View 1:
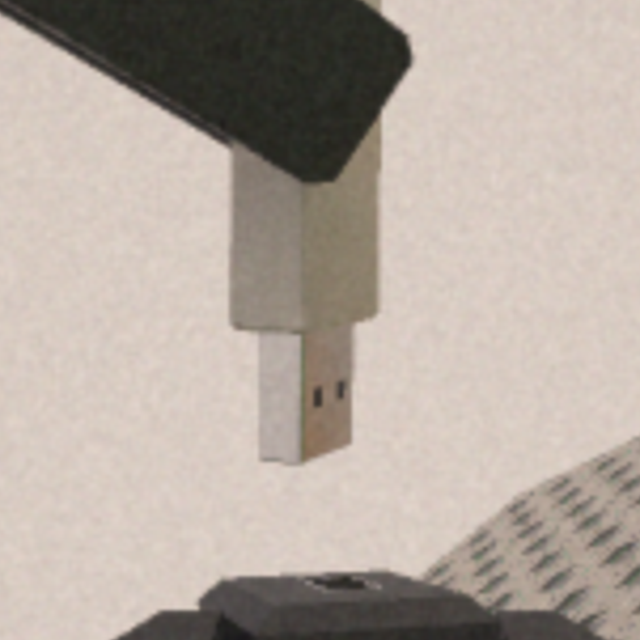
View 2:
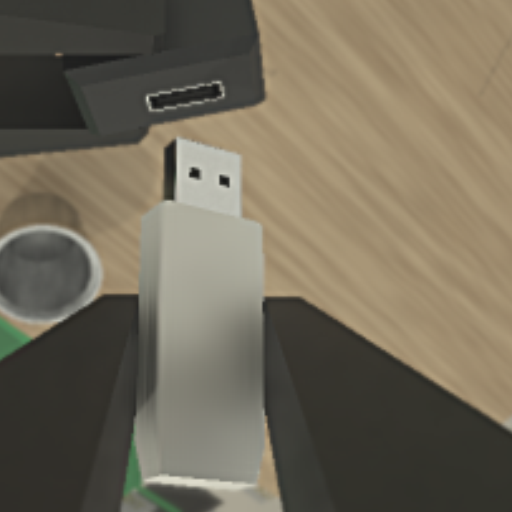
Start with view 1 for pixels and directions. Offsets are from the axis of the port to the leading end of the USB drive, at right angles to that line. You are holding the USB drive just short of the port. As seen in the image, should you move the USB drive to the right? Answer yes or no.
Yes
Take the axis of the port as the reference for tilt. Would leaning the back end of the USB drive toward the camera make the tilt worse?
Yes
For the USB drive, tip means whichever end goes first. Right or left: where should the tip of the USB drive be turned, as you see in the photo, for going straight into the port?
right
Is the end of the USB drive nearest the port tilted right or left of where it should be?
left
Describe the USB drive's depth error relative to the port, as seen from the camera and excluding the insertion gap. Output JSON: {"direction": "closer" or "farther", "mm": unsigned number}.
{"direction": "farther", "mm": 1}
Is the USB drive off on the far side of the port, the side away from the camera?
Yes
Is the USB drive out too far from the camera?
Yes
